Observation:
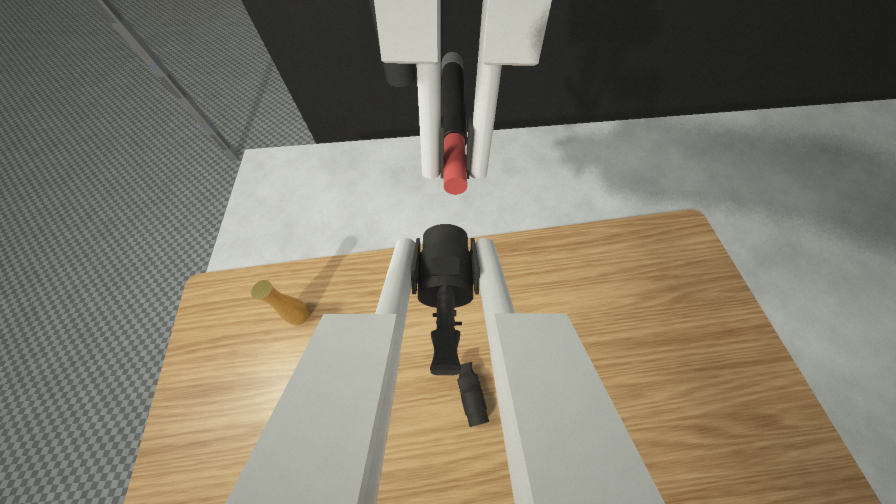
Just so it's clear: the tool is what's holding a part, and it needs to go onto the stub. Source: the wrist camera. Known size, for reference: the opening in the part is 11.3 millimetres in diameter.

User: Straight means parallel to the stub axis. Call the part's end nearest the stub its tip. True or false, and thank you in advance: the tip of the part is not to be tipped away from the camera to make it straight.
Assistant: False
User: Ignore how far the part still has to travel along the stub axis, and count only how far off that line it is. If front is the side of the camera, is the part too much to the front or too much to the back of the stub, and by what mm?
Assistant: Too much to the back, 3 mm.
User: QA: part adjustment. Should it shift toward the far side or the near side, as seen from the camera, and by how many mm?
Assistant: Near side, 3 mm
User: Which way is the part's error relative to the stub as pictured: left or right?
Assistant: Left
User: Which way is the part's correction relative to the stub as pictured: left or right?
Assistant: Right
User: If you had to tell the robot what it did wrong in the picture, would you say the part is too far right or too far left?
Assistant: I'd say it's too far left.
